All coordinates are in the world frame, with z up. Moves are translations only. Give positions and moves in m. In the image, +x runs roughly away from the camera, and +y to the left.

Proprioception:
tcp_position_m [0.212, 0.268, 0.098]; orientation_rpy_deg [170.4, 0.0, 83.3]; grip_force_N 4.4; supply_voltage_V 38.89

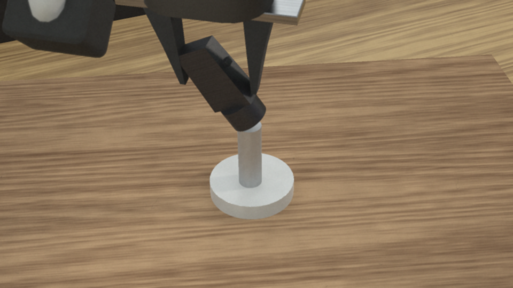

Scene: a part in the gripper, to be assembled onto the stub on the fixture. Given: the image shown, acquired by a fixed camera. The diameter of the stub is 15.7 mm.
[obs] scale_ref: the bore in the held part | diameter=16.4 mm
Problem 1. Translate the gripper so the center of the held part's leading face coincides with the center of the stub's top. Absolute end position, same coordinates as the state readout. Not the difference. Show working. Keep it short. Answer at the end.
Now at [0.212, 0.268, 0.098]
Move by [0.004, 0.001, -0.009]
x: 0.212 + 0.004 = 0.216
y: 0.268 + 0.001 = 0.269
z: 0.098 - 0.009 = 0.089
Answer: [0.216, 0.269, 0.089]
